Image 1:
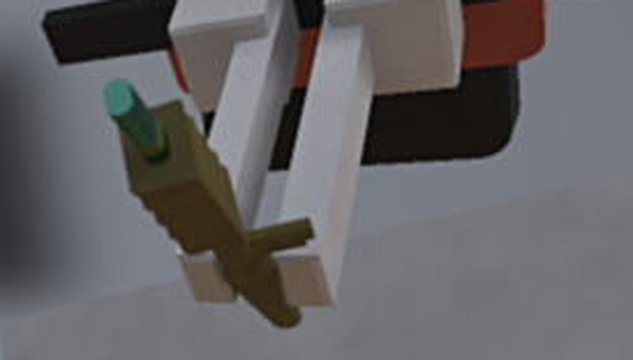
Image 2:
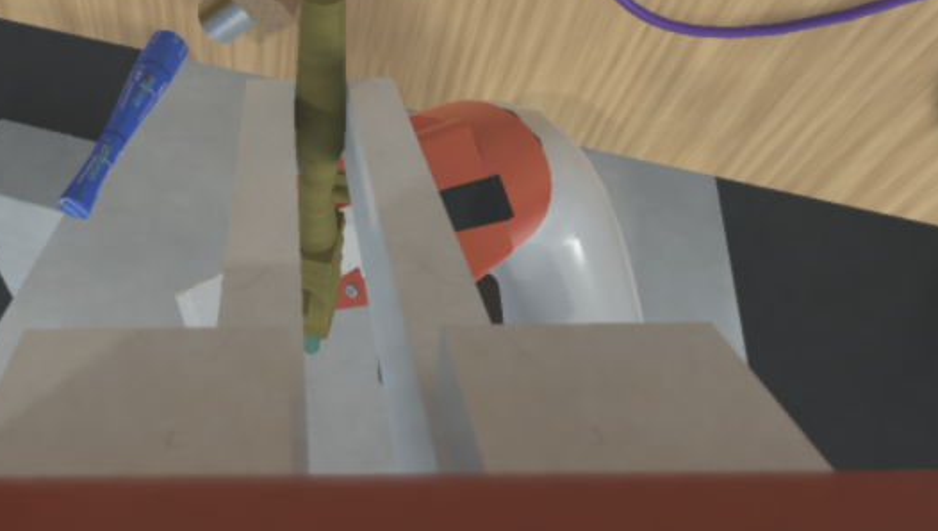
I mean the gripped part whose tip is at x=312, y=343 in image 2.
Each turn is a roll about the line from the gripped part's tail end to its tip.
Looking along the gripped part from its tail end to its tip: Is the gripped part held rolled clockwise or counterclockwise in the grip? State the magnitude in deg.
Clockwise, 16°
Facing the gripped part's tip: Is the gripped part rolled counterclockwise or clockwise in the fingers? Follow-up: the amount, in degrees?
Counterclockwise, 16°
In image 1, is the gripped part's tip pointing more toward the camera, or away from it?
Toward
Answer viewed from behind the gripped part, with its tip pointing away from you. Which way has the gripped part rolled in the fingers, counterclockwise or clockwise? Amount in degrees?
Clockwise, 16°
